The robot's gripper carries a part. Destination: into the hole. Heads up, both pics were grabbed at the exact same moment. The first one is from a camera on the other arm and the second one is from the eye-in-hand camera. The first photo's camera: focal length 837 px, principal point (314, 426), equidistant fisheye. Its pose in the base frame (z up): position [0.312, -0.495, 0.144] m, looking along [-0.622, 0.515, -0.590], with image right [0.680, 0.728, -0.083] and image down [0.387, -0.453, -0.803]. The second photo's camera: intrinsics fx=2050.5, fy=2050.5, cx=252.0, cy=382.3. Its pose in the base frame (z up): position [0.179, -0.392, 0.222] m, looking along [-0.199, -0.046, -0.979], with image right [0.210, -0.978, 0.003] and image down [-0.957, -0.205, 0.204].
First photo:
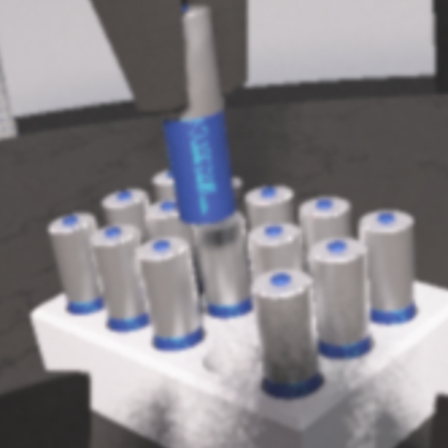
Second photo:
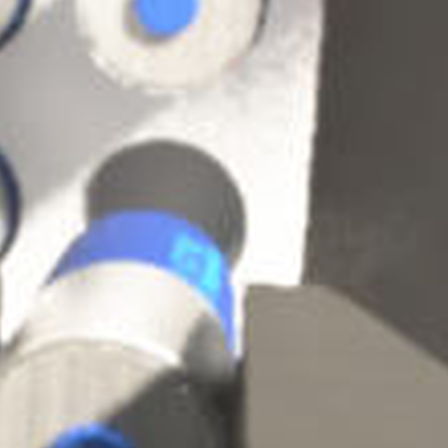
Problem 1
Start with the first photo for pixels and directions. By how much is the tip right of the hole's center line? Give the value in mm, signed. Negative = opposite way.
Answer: -1
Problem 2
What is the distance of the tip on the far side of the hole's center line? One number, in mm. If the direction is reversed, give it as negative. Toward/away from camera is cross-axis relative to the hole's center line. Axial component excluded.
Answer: 0
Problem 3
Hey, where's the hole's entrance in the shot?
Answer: (232, 358)
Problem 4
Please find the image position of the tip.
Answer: (207, 214)
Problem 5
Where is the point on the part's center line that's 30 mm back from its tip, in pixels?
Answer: (190, 95)
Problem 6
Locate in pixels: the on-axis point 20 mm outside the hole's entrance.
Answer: (221, 291)
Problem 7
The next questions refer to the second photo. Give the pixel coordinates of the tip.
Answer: (141, 305)
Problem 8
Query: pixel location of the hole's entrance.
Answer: (162, 225)
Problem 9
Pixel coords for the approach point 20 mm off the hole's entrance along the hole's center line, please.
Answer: (152, 256)
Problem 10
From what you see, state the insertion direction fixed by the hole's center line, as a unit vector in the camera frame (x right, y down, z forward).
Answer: [0.00, -0.20, 0.98]
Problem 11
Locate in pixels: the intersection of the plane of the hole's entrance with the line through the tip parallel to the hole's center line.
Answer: (163, 232)
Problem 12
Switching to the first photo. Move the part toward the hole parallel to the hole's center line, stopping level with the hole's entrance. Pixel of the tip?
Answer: (230, 357)
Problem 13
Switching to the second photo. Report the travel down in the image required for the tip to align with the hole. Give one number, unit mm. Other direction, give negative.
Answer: -1
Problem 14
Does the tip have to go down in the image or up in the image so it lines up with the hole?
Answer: Up
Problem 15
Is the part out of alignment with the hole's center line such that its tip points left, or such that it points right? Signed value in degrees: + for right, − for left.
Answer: 0.0
